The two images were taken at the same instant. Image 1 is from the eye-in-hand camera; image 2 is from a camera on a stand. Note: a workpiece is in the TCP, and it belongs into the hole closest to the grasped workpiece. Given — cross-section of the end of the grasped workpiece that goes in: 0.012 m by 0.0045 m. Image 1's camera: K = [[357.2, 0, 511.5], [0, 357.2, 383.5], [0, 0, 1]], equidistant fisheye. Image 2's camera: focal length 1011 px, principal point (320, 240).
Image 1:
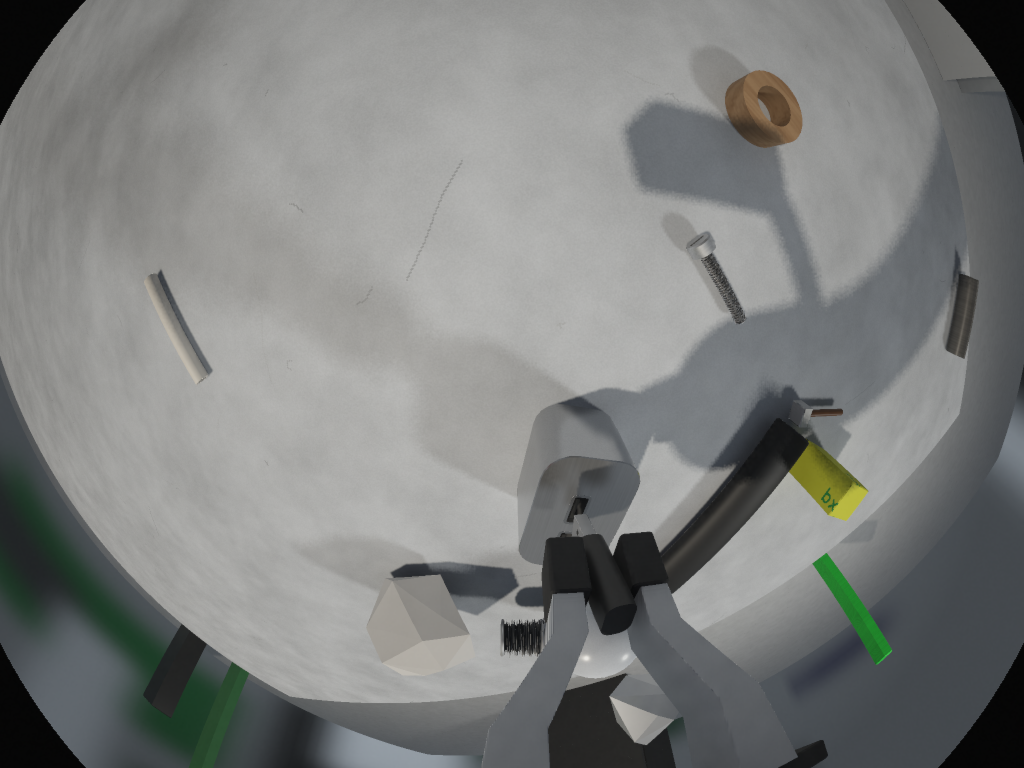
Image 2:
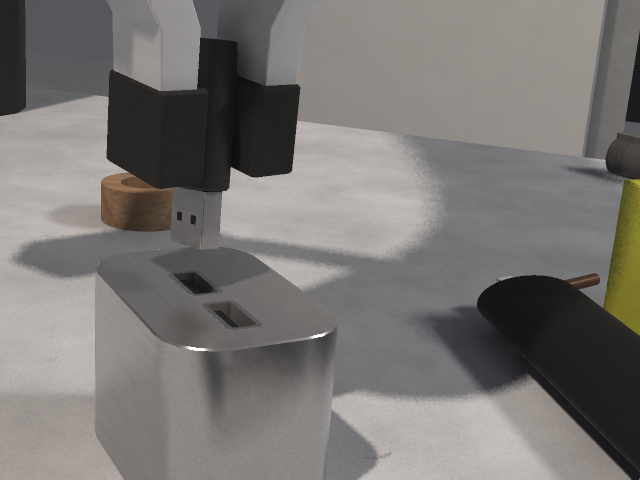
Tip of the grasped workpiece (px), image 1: (578, 527)
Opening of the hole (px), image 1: (577, 510)
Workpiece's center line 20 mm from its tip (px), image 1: (595, 566)
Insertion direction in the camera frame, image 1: [0.00, -0.39, 0.92]
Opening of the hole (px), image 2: (195, 283)
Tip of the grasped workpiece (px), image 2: (193, 245)
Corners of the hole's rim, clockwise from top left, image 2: (172, 274), (195, 272), (218, 291), (194, 294)
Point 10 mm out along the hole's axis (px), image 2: (196, 237)
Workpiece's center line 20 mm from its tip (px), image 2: (200, 148)
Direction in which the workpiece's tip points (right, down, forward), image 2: [-0.08, 0.99, 0.14]
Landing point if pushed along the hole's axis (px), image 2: (192, 284)
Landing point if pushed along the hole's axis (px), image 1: (575, 511)
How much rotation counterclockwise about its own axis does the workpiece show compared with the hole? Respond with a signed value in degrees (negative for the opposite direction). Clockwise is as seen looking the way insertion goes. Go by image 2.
+10
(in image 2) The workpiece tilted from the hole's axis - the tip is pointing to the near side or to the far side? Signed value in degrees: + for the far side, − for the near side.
-9
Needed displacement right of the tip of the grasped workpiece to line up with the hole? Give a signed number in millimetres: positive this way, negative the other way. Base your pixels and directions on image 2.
+0.5
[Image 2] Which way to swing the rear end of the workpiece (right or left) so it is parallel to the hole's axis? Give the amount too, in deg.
1 degree left
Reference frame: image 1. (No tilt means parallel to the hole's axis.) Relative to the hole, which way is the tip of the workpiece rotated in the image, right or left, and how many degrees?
Left, 8 degrees
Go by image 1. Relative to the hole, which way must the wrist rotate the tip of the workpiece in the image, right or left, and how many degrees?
Right, 8 degrees
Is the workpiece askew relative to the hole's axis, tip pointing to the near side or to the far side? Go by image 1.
Far side
